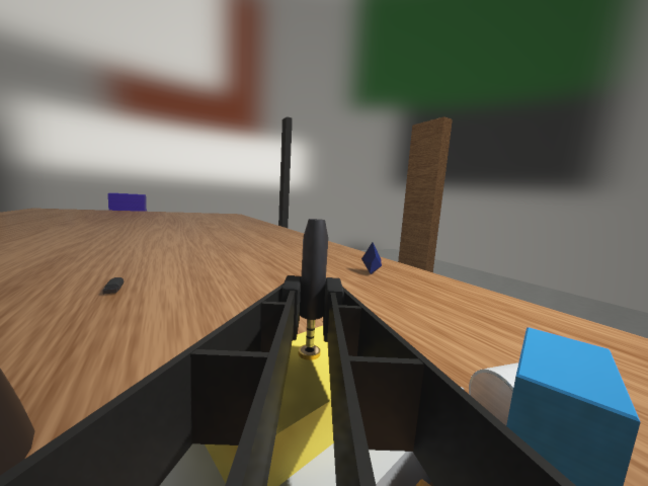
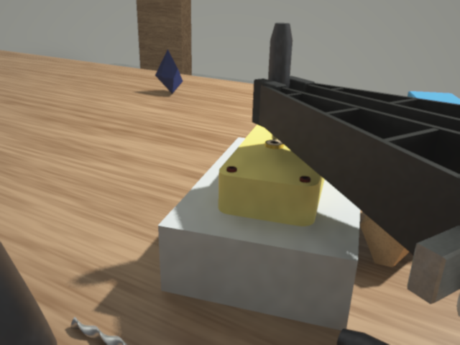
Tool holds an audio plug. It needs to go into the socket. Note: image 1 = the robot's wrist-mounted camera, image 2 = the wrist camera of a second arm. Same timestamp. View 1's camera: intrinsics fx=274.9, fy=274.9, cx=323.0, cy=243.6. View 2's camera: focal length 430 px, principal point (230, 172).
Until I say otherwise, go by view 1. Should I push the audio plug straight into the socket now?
Yes. It's lined up and straight, so slide it straight in.
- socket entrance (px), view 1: (309, 349)
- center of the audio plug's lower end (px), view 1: (309, 346)
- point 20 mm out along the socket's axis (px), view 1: (312, 304)
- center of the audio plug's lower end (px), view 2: (274, 139)
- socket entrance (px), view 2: (274, 142)
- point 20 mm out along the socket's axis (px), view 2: (277, 101)
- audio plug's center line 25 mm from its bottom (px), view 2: (278, 87)
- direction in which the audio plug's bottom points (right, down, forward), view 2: [-0.02, 0.92, 0.39]
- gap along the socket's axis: 2 mm
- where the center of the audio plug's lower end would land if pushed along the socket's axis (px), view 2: (274, 142)
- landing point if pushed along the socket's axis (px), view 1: (309, 349)
